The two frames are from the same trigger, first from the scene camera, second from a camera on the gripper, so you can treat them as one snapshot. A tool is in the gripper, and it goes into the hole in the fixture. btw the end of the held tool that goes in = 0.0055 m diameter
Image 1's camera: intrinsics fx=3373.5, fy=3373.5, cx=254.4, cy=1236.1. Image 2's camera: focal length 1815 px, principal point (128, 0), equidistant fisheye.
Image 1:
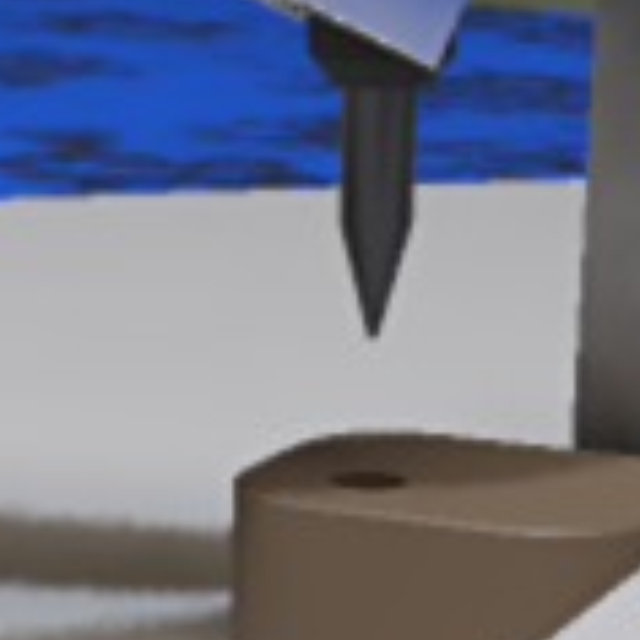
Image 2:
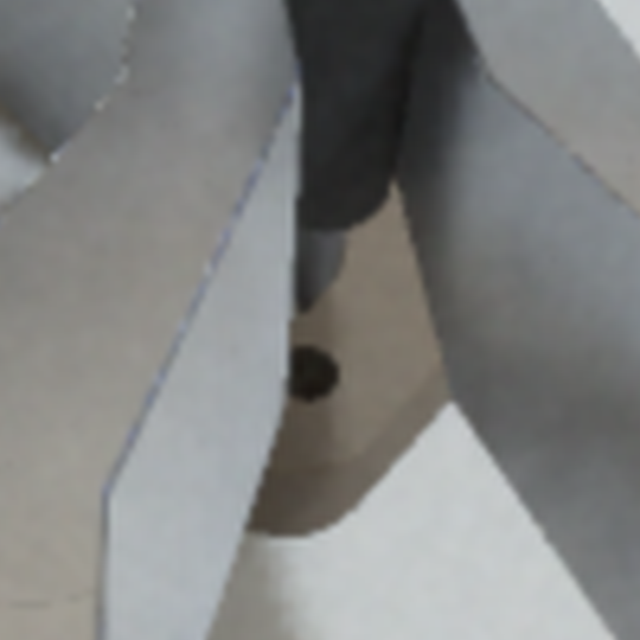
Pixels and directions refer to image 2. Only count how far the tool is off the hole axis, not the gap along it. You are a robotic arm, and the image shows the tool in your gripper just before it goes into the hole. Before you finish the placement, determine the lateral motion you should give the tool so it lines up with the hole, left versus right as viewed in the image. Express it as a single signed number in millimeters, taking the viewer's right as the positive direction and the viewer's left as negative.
+1.2 mm
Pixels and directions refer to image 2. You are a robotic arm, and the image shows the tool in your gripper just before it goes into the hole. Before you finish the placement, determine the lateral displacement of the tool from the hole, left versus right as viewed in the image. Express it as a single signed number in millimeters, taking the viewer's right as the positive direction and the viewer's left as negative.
-1.2 mm
